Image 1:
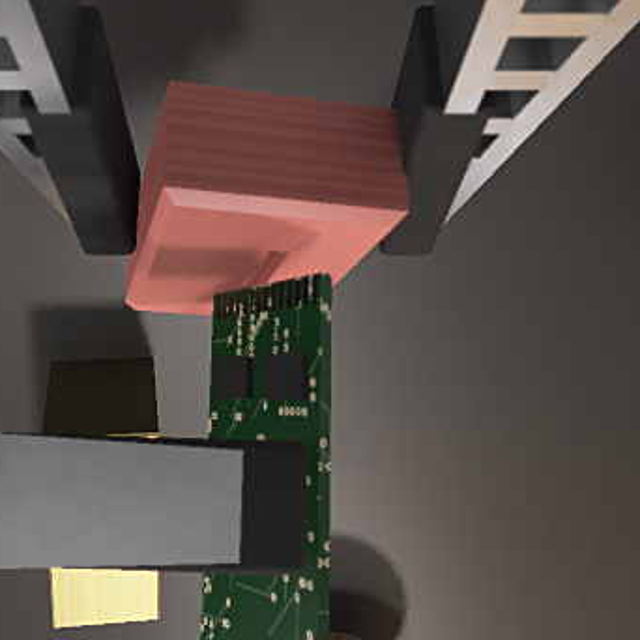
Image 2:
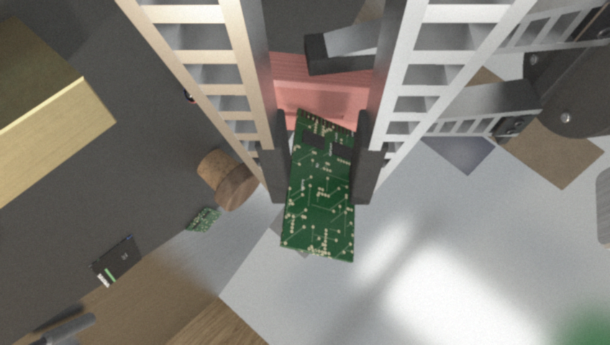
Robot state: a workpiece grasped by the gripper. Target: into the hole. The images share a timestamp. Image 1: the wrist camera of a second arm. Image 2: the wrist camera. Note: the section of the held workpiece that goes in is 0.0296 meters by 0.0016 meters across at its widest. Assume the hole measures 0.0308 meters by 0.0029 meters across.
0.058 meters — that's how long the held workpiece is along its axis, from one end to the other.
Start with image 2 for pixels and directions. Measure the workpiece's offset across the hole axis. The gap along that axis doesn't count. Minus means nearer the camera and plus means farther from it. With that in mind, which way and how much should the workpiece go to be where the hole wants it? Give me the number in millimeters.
-2.4 mm
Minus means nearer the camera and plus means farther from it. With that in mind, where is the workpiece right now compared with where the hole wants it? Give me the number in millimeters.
+2.4 mm
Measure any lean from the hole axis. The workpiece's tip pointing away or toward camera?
away
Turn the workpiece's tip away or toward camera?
toward
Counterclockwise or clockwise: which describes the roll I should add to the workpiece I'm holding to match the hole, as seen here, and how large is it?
Counterclockwise, 18°.
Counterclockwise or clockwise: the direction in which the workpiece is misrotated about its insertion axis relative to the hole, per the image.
clockwise
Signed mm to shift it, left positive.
7.8 mm
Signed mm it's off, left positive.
-7.8 mm
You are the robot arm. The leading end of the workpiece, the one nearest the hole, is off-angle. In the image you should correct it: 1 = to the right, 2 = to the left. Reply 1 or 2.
2
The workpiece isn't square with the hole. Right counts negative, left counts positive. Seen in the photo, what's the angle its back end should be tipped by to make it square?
-10°
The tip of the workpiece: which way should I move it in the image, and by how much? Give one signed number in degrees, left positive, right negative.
10°
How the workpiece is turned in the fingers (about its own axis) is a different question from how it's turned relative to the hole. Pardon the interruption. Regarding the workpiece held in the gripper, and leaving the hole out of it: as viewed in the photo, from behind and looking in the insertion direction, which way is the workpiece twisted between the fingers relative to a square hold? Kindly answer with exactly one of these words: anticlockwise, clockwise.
clockwise
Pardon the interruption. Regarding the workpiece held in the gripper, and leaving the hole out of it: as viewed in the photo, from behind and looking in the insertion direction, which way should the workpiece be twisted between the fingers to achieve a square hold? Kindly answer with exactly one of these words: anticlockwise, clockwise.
anticlockwise
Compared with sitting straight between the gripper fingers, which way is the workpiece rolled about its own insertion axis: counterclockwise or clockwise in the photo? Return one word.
clockwise
